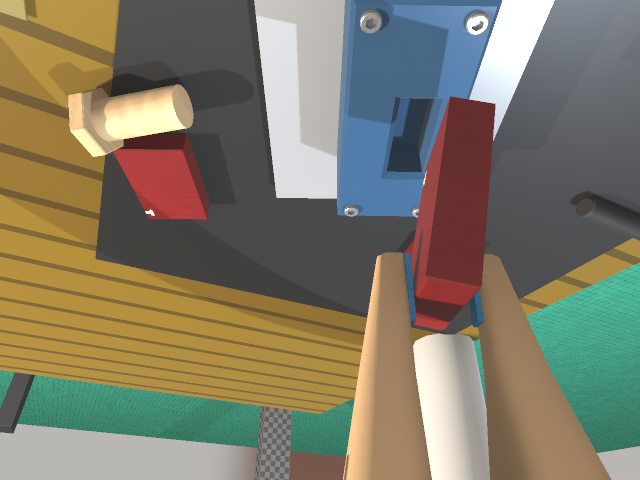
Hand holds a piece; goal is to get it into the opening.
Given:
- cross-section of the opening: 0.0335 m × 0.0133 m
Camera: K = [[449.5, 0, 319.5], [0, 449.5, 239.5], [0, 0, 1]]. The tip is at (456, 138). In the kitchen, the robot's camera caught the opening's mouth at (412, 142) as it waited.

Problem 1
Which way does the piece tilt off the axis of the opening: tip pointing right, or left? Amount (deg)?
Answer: Right, 14°
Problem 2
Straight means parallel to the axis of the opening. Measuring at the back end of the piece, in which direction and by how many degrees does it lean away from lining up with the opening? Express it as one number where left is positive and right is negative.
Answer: +14°
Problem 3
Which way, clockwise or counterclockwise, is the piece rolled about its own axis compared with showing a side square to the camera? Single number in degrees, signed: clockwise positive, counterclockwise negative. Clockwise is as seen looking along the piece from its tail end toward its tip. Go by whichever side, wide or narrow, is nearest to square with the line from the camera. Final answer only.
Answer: 10
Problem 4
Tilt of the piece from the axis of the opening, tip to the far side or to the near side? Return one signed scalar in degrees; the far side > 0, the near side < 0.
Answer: -3
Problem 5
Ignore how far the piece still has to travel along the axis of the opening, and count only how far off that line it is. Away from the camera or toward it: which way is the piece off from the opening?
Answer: toward
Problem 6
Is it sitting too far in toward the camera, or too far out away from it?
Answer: Too far in toward the camera
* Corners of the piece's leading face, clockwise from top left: (452, 96), (492, 103), (460, 172), (428, 166)
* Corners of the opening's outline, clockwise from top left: (401, 102), (443, 102), (422, 176), (387, 175)
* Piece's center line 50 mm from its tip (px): (436, 300)
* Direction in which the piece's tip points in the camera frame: [0.23, -0.87, 0.44]
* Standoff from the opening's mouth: 17.8 mm
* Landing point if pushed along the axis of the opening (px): (447, 98)
